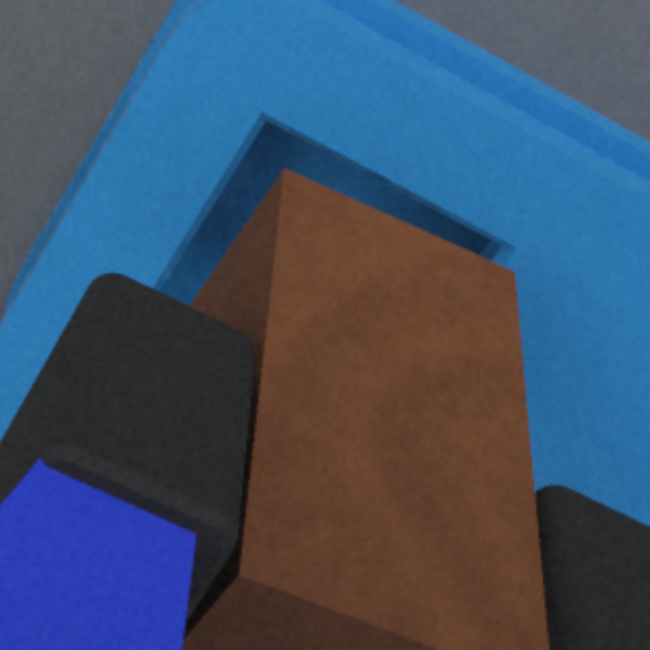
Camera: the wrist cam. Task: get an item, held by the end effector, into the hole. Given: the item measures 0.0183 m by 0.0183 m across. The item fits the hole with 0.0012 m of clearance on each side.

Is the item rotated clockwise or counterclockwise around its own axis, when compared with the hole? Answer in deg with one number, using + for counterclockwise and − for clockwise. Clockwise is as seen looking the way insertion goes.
1.2
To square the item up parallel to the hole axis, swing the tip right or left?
Left
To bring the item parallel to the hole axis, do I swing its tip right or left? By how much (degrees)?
Left, 2.0°
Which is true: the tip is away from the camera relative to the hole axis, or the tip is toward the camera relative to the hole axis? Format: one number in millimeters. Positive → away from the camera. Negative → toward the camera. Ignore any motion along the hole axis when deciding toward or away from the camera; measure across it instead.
-3
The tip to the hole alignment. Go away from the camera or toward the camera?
Away
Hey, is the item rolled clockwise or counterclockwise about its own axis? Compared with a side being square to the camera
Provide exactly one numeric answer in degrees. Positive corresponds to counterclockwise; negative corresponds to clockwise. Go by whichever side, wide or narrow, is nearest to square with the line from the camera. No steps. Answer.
-26.5
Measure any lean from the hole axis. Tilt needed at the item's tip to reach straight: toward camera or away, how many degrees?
Away, 13.4°
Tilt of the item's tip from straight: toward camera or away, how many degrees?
Toward, 13.4°
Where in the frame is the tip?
[338, 303]
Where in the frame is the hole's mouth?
[316, 292]
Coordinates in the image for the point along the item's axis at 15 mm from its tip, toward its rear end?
[328, 474]
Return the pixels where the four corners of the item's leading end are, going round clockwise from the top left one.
[284, 168], [515, 271], [385, 422], [169, 333]
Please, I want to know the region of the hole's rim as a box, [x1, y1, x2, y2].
[135, 124, 503, 447]
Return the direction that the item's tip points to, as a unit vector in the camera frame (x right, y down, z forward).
[0.05, -0.54, 0.84]
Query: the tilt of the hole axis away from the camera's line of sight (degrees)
31.0°
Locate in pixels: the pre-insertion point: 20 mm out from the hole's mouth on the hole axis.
[312, 457]
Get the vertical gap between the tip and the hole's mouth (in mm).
6 mm
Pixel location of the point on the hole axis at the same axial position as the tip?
[315, 338]
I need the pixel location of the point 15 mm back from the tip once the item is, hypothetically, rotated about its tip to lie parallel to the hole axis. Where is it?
[337, 432]
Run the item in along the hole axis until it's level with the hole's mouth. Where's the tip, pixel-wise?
[338, 259]
